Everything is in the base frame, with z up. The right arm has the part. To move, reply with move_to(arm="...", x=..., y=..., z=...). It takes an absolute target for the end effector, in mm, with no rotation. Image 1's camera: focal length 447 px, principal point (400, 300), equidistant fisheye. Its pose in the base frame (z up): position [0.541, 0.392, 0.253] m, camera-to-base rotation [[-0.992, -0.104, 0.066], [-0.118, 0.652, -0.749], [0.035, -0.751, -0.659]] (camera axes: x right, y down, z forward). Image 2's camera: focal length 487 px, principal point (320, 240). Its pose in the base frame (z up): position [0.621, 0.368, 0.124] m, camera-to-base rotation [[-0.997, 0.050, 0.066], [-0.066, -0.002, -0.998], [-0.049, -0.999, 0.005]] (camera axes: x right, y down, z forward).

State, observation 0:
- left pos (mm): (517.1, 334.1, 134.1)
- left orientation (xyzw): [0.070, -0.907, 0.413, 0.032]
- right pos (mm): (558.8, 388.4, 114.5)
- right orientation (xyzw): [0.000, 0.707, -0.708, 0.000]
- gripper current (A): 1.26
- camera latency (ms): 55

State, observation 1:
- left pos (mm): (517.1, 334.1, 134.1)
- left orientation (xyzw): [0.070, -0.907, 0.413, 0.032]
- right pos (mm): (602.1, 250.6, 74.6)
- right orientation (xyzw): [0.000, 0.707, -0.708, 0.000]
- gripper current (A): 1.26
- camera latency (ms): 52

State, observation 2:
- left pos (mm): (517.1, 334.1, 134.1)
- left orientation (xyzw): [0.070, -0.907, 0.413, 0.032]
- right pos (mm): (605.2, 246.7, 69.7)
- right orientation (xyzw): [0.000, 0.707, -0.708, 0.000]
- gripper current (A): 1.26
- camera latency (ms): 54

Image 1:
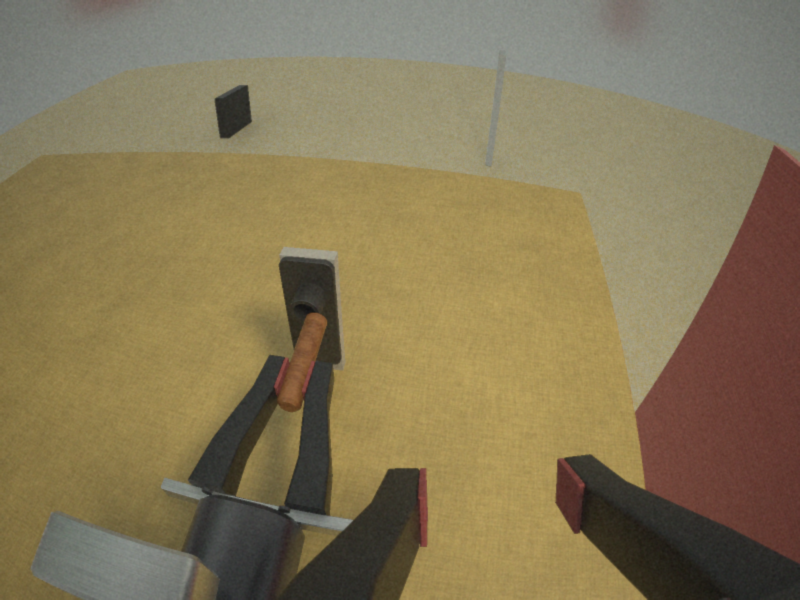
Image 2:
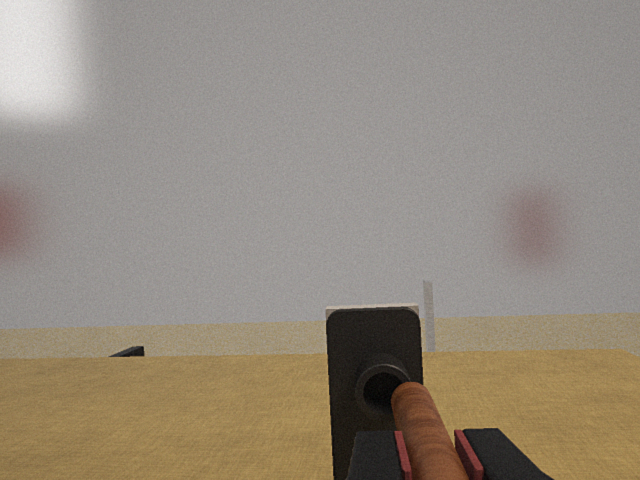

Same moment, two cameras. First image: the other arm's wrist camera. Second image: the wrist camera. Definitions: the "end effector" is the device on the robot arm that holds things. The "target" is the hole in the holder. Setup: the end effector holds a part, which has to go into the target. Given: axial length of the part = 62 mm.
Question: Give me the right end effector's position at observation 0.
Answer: (558.8, 388.4, 114.5)

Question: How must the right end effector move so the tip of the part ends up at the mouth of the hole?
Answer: move_to(arm="right", x=613.4, y=244.6, z=71.2)

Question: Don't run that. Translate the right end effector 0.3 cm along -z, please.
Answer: move_to(arm="right", x=605.2, y=246.7, z=66.7)
